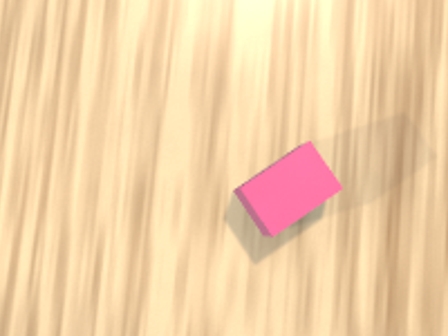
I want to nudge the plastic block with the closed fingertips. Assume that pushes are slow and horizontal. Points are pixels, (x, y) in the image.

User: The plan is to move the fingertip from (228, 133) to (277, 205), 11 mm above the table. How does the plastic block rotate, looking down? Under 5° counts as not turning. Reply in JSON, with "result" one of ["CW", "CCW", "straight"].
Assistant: {"result": "CCW"}
